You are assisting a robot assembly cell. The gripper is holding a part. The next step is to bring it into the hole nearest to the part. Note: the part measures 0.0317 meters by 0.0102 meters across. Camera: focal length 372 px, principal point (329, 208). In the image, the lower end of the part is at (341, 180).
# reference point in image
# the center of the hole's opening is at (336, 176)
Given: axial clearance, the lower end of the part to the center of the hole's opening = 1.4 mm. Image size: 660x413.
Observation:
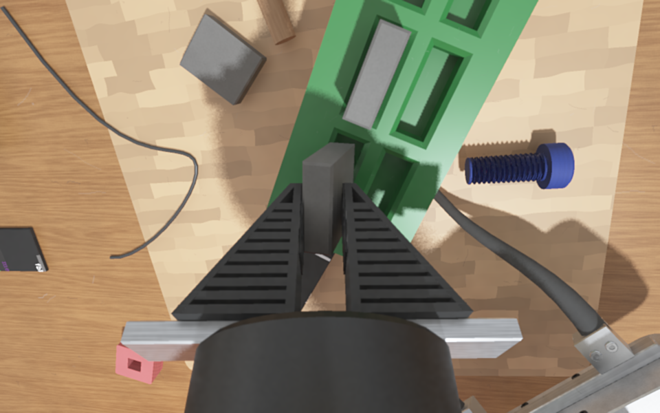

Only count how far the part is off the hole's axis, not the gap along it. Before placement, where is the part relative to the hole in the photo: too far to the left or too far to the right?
It's too far to the right.

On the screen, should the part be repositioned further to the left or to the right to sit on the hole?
It should be repositioned further to the left.

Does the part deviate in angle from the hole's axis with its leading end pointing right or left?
right

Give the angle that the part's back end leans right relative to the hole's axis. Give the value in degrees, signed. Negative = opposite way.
-6

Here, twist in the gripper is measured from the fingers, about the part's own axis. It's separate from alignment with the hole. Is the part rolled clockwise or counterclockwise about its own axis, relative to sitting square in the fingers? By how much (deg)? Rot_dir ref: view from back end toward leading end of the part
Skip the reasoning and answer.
clockwise, 1 deg

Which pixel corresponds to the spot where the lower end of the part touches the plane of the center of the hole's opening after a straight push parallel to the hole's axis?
(341, 179)

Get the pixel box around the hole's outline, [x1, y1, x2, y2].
[309, 133, 364, 215]

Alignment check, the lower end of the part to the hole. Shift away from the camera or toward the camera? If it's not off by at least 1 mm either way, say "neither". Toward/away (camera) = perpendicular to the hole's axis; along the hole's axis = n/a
neither

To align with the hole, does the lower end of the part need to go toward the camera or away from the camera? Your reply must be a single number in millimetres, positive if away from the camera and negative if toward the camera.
-0.6

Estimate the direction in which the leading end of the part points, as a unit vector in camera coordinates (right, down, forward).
[0.24, -0.32, 0.92]

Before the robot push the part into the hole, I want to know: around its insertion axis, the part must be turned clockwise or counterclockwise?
Clockwise

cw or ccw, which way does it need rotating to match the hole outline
cw
